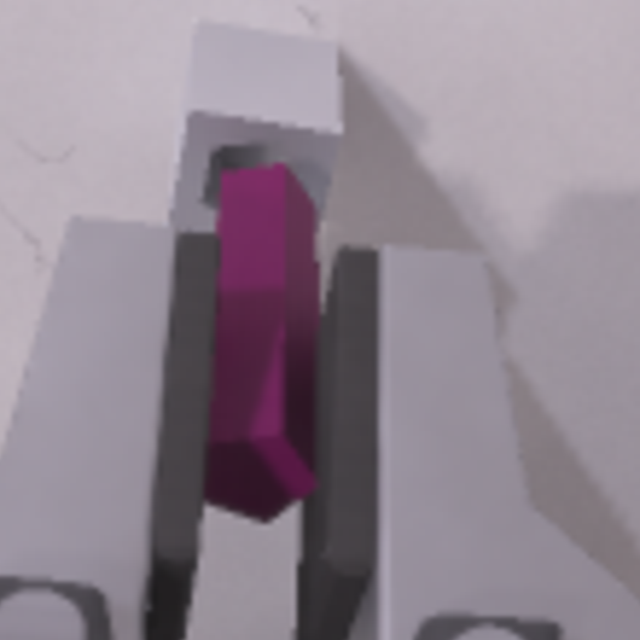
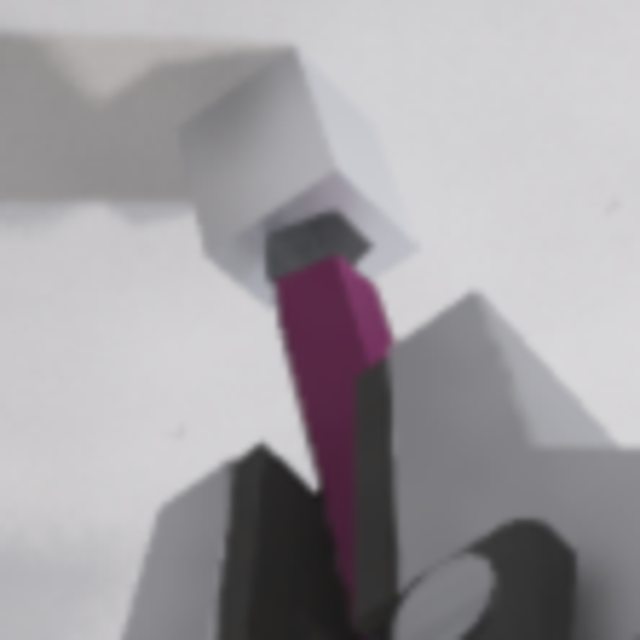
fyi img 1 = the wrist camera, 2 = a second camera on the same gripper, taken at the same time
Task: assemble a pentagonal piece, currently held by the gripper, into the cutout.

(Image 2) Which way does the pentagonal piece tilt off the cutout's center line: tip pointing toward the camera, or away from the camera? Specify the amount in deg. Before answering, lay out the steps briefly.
If it were straight, the pentagonal piece would be seen about 47° from end-on
It's seen about 45° from end-on
Its rear end leans 47 - 45 = 2° toward the camera, so its tip points away from the camera
So: away, 2°
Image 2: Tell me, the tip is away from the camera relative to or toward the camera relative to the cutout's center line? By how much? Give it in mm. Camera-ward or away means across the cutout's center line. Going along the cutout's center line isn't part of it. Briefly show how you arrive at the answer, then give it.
Image 2: tip at (321, 296), cutout at (315, 253)
Image 1: tip at (263, 204), cutout at (252, 183)
Let g be the gap along the axis, d the offset away from image 2's camera, and s the offset to the right in image 2
s ≈ -0.4 mm
In image 2 it looks 2.7 mm out along the axis: 0.72 g + 0.7 d = 2.7
In image 1 it looks 1.3 mm out along the axis: 0.54 g - 0.71 d - 0.45 s = 1.3
Solving: g = 3.0 mm, d = 0.7 mm
So: away, 0.7 mm
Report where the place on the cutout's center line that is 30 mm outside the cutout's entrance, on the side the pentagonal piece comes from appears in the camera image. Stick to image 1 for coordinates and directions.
(245, 485)
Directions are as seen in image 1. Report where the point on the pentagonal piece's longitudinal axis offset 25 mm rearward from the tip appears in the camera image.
(254, 467)
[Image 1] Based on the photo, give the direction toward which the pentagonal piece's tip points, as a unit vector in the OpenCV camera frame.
[0.06, -0.59, 0.81]
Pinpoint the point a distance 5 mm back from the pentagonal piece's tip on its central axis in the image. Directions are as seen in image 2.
(337, 353)
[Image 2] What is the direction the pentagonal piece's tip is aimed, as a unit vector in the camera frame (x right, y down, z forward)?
[-0.19, -0.69, 0.70]
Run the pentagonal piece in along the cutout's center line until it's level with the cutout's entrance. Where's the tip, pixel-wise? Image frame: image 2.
(311, 262)
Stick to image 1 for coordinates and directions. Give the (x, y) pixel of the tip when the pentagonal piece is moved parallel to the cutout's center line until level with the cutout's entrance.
(263, 179)
